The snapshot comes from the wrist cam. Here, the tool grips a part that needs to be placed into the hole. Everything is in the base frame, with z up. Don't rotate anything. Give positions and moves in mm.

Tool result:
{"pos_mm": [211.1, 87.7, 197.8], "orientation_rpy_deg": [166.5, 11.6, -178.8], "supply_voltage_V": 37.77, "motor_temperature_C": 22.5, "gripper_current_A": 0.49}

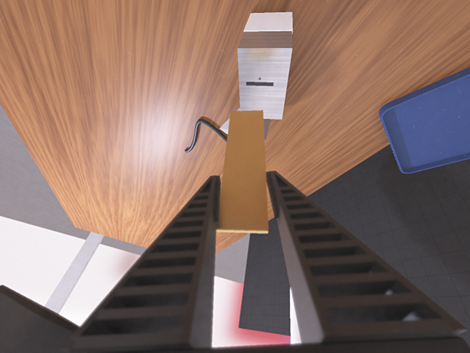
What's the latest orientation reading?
[166.5, 11.6, -178.8]
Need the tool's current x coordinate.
211.1 mm
